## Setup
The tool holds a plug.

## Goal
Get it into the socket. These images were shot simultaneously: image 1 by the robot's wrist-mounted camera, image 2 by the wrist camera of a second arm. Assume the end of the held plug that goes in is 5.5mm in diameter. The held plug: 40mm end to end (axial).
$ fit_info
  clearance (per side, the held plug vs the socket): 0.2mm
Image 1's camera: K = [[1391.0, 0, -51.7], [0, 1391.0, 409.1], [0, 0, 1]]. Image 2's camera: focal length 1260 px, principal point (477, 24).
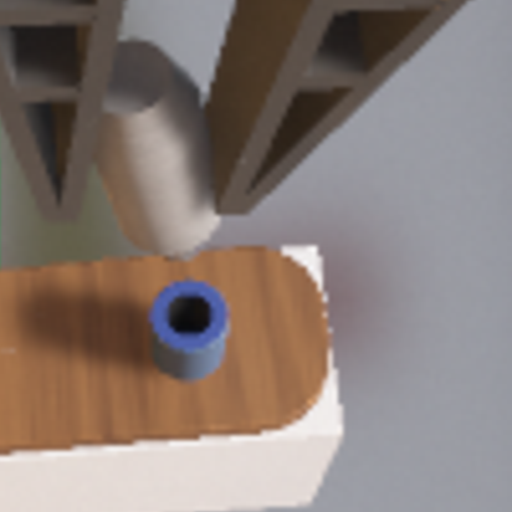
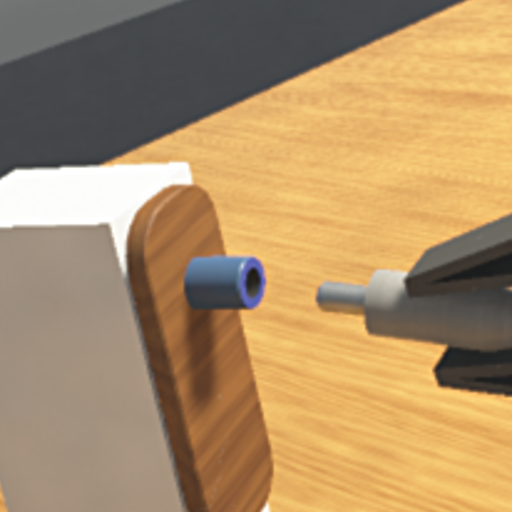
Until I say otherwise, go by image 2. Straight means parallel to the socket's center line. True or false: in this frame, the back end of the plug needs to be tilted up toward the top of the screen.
True
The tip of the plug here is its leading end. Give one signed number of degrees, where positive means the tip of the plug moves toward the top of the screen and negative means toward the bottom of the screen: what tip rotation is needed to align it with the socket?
-7
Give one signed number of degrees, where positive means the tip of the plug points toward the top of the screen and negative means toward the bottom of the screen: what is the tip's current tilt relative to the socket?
7
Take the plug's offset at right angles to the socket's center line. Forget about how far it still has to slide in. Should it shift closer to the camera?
No
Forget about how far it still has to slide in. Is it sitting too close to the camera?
Yes
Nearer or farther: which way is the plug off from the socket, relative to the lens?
Nearer
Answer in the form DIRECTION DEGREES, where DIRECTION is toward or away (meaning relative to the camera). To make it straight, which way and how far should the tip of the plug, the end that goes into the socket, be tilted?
away 4
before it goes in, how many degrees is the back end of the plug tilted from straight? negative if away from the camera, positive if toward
-4°
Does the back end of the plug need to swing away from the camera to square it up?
No
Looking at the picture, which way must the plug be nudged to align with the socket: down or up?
Up
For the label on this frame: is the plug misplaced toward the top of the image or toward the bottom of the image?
Bottom
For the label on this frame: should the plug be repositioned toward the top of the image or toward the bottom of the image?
Top
